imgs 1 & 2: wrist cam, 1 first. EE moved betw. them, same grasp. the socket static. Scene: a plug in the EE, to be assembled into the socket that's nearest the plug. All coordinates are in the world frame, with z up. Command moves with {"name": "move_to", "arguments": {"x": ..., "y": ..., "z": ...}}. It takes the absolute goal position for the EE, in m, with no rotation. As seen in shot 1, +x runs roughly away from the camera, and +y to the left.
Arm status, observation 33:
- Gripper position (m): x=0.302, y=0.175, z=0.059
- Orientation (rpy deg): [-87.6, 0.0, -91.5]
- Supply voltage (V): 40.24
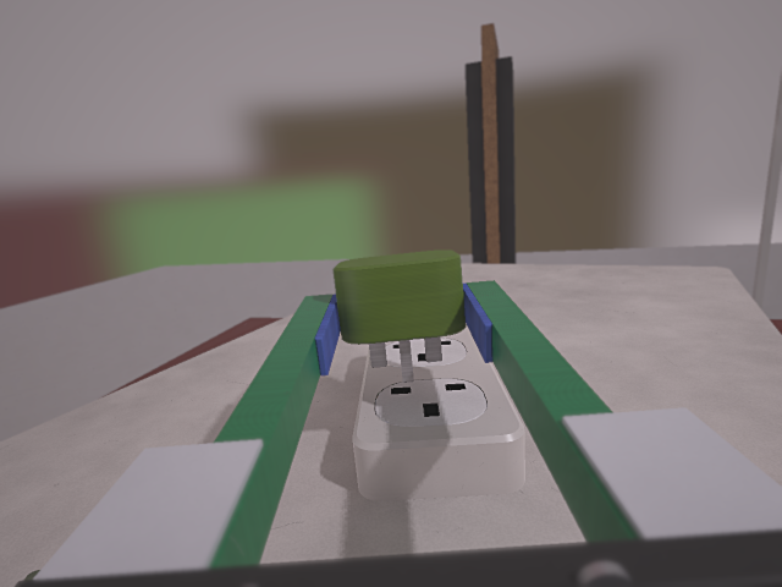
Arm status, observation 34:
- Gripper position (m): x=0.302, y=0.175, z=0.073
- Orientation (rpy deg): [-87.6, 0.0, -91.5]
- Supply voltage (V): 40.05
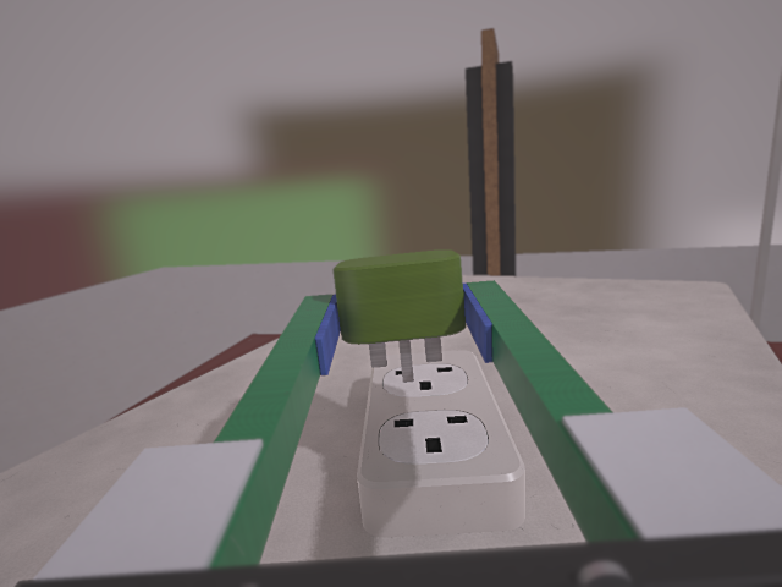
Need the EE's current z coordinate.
0.073

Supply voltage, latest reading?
40.05 V

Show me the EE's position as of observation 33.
x=0.302, y=0.175, z=0.059
